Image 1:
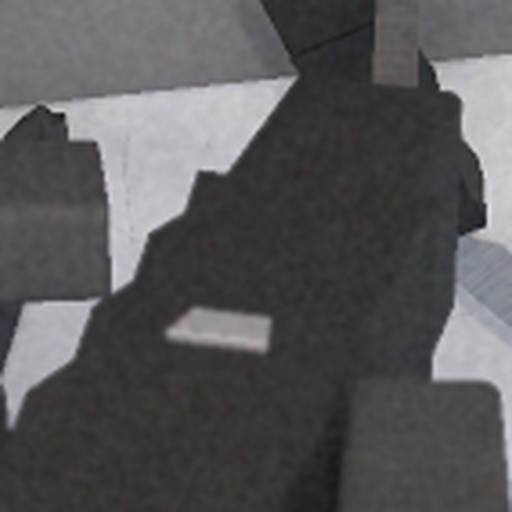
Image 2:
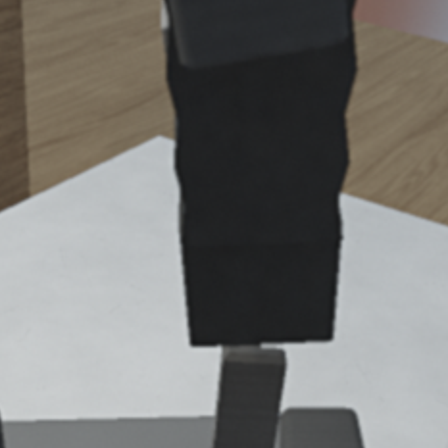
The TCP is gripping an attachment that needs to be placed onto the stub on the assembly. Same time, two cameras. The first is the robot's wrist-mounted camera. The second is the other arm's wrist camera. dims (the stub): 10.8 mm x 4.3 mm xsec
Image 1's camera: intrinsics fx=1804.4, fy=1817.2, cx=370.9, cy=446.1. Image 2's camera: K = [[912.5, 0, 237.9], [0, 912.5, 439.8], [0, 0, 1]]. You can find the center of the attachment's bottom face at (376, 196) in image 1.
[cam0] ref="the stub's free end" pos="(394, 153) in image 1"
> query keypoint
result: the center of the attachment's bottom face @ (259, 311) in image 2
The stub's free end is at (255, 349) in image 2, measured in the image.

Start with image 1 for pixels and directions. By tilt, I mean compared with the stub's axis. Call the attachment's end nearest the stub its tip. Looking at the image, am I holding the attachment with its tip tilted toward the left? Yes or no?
No

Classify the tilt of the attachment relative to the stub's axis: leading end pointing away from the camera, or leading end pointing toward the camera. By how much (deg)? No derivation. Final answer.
7.2 degrees away

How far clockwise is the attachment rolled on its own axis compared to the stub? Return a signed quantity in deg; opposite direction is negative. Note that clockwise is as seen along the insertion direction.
0.0

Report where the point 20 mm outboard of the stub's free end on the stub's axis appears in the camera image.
(390, 272)

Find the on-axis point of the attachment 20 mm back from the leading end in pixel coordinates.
(321, 295)

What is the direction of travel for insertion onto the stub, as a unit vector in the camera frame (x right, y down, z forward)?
[0.03, -0.65, 0.76]

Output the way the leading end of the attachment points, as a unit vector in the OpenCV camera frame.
[0.23, -0.53, 0.82]

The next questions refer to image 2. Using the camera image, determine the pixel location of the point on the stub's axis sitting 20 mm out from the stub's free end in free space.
(269, 238)

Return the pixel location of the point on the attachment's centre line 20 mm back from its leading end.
(258, 205)

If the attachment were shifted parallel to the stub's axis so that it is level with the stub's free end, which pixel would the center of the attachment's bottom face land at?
(253, 354)

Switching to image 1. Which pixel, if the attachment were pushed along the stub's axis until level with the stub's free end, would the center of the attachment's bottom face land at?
(378, 150)

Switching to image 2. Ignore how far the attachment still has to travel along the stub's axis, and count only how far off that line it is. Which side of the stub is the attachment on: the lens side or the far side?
the lens side

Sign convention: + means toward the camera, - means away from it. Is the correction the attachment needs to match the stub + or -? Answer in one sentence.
The correction is -.
